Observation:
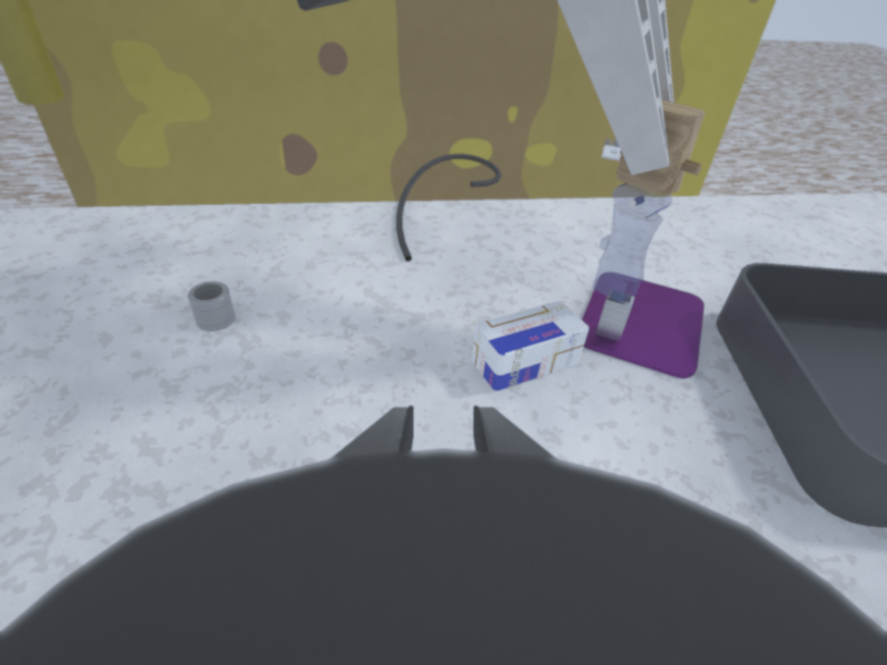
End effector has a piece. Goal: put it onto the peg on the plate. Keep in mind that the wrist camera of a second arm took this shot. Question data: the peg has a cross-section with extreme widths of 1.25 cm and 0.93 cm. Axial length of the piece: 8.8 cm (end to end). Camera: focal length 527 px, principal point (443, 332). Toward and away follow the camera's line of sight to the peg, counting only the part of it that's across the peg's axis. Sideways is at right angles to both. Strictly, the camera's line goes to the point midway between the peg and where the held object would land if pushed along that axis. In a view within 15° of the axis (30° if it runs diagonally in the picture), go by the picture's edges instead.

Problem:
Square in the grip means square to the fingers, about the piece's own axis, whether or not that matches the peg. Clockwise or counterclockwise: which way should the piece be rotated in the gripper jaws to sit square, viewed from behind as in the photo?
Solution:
Counterclockwise
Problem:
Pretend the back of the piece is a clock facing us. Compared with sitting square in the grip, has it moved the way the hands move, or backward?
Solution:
It has moved the way the hands move, 24°.
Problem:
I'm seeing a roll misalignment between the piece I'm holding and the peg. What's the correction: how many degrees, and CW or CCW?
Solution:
24° CCW
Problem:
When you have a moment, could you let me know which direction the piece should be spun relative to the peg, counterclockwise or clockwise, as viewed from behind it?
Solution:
Counterclockwise
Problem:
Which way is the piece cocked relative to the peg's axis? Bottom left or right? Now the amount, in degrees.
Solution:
Right, 1°
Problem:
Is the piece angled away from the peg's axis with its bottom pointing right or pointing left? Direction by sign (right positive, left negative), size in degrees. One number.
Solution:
+1
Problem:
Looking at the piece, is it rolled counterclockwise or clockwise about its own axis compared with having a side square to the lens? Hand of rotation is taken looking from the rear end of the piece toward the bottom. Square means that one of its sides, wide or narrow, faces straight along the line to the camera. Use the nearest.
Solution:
Clockwise
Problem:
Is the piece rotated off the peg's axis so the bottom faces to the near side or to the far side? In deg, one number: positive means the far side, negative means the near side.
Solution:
-3
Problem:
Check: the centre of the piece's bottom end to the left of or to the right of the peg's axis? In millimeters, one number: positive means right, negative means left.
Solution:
-4.0
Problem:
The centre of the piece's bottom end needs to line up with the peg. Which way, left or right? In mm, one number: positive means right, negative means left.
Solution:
+4.0
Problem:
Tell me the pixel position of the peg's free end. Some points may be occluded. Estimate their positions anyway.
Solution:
(621, 296)
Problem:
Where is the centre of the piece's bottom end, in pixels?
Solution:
(614, 291)
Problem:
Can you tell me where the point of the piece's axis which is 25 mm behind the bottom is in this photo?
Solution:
(627, 246)
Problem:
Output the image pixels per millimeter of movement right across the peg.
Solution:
2.1
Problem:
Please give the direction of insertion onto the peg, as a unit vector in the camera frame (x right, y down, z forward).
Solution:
[-0.06, 0.76, 0.65]
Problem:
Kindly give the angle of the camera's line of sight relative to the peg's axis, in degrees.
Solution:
57°
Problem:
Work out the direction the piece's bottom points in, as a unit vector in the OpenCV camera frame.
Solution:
[-0.05, 0.79, 0.61]
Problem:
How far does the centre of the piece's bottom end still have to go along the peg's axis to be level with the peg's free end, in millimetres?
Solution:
1.9 mm
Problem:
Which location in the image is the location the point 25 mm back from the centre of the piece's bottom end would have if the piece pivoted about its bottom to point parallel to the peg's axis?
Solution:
(628, 247)
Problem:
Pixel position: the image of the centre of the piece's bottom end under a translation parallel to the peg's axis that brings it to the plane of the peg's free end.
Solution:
(613, 294)
